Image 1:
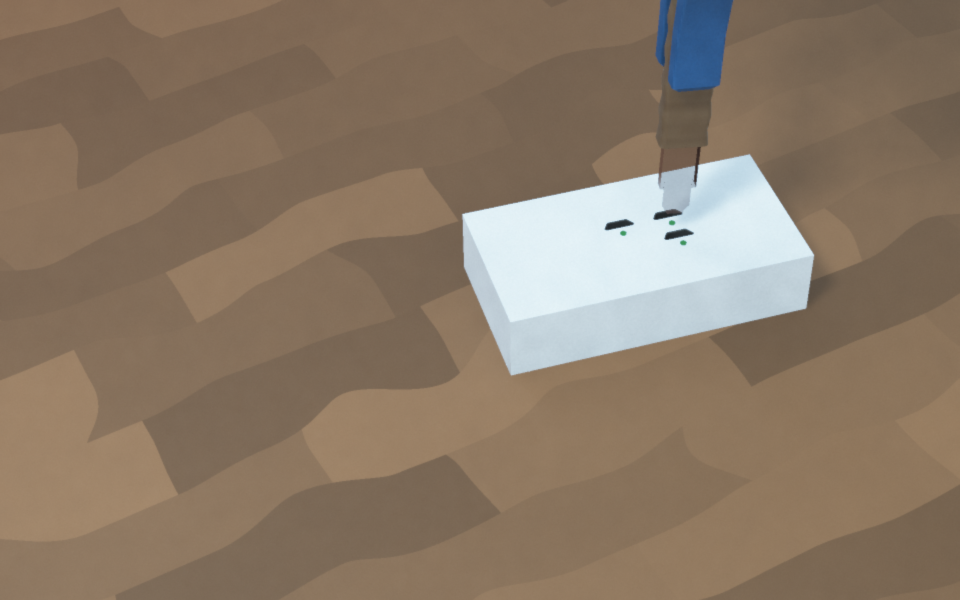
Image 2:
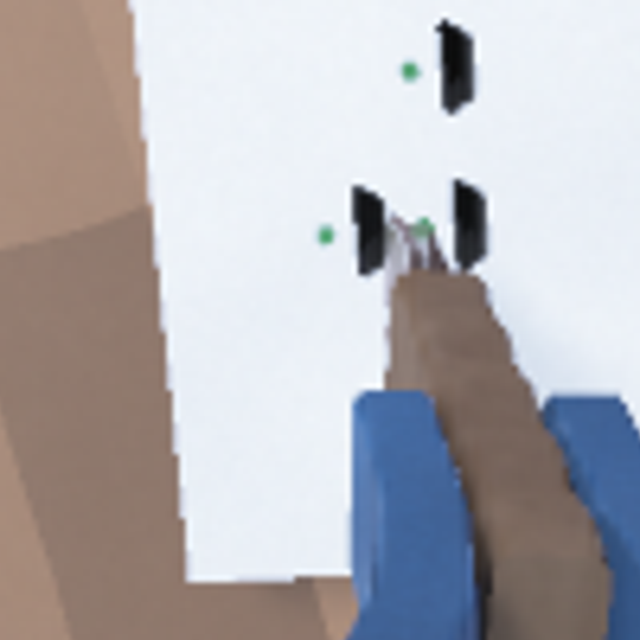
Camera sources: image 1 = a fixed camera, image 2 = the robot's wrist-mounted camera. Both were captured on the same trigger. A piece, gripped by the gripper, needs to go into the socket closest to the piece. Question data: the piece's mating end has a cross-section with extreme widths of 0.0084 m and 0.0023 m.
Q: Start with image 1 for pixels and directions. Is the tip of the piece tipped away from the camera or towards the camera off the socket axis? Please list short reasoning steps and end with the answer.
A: If it were straight, the piece would be seen about 49° from end-on
It's seen about 54° from end-on
Its tail end leans 54 - 49 = 5° away from the camera, so its tip points towards the camera
Answer: Towards
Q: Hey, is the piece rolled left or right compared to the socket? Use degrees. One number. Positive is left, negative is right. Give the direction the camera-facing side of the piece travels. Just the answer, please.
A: +9
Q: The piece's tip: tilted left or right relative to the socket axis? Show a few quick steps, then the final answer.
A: Tip at x=673, y=212
30 mm back along its center line: x=683, y=127
If it were straight, that would be at x=679, y=133
The difference has a component of 2.8 px right
At about 3.5 px/mm, that's 2.8 / 3.5 = 0.8 mm
Its tail end leans asin(0.8 / 30) = 2° that way, so its tip points left
Answer: Left
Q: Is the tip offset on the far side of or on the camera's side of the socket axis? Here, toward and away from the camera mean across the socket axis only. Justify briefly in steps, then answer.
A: Image 1: tip at x=673, y=212, socket at x=677, y=233
Image 2: tip at x=393, y=243, socket at x=371, y=231
Let g be the gap along the axis, d the offset away from image 1's camera, and s the offset to the right in image 1
s ≈ -1.7 mm
In image 1 it looks 6.3 mm out along the axis: 0.75 g + 0.66 d = 6.3
In image 2 it looks 1.8 mm across the axis (right is positive): 0.89 d - 0.45 s = 1.8
Solving: g = 7.4 mm, d = 1.2 mm
Answer: Far side
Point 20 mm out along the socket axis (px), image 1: x=681, y=182
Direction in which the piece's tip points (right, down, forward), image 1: [-0.02, 0.78, 0.63]
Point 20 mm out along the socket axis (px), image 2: x=381, y=299
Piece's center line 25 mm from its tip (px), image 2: x=433, y=351
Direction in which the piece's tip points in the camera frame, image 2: [0.02, -0.19, 0.98]
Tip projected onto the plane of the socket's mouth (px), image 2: x=389, y=219
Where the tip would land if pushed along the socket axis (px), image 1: x=672, y=230
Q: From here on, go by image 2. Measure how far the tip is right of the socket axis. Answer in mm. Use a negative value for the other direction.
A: +1.8
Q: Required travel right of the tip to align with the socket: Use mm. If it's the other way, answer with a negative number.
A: -1.8
